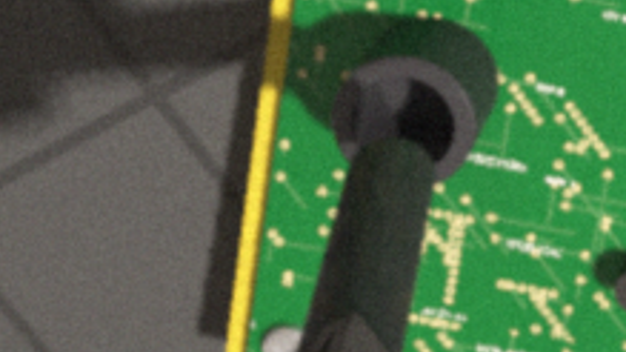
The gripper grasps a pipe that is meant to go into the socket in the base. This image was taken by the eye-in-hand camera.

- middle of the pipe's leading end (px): (391, 175)
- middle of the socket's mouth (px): (402, 125)
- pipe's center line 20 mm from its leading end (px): (366, 283)
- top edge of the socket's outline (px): (399, 76)
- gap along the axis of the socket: 17 mm
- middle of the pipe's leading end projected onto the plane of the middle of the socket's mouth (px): (428, 114)

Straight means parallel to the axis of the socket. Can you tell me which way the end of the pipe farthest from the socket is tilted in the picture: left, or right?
Right

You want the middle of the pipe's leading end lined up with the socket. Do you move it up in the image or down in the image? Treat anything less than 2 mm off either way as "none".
none

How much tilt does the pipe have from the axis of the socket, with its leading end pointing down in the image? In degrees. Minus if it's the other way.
-6
